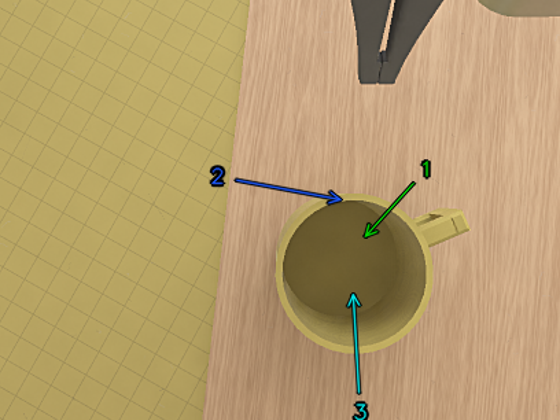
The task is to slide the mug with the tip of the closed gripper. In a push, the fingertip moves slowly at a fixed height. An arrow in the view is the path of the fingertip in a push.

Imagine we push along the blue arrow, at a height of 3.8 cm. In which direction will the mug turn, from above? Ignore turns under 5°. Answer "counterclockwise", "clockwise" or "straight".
clockwise
